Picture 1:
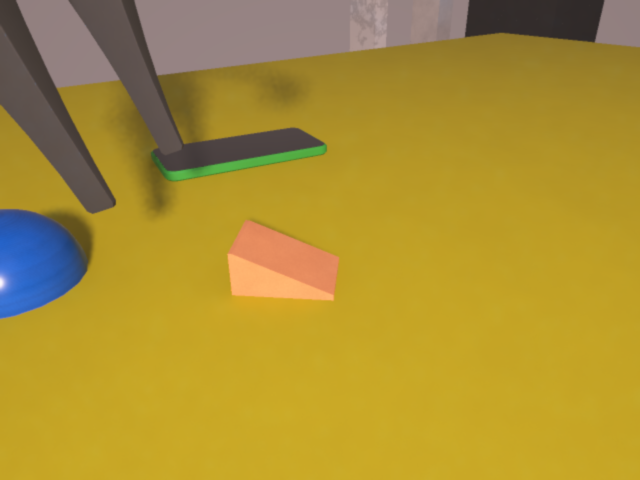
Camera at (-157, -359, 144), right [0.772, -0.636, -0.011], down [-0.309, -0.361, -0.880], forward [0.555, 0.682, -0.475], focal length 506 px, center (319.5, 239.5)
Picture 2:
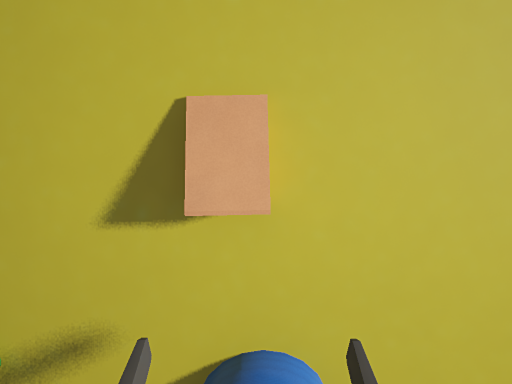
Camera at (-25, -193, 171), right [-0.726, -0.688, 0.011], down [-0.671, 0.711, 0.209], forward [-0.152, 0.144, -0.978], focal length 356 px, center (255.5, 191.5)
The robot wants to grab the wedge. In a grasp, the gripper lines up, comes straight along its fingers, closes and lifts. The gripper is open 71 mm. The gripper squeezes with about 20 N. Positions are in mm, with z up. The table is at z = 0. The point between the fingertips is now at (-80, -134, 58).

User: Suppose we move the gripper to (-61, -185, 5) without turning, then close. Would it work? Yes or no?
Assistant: No

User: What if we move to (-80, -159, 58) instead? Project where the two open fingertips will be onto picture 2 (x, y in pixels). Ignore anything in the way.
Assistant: (196, 299) and (400, 301)

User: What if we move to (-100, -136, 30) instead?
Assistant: (206, 331) and (366, 332)

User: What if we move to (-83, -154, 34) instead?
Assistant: (203, 282) and (373, 284)
